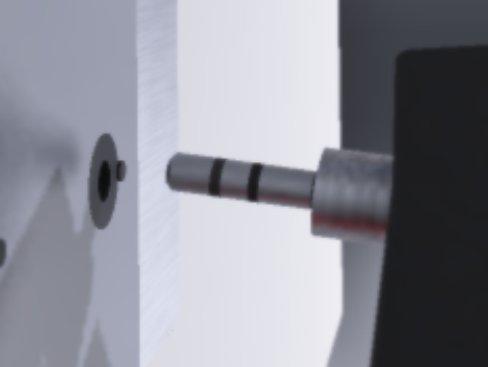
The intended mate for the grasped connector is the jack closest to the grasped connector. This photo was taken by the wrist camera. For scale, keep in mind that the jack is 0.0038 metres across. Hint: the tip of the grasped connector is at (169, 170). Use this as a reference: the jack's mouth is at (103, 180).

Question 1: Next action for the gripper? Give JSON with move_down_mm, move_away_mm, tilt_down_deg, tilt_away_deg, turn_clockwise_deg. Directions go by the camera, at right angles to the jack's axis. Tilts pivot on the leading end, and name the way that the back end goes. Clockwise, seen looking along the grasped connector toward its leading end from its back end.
{"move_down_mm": 0.9, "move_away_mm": 0.9, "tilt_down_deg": -8, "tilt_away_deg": 0, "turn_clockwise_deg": 0}
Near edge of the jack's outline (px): (97, 181)
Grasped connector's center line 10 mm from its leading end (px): (276, 185)
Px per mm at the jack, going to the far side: 3.3
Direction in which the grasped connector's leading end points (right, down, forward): [-0.99, -0.12, 0.09]
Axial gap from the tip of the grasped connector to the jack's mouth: 6.3 mm
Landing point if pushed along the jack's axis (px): (101, 170)
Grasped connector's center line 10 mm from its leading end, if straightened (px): (277, 170)
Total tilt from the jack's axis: 8°
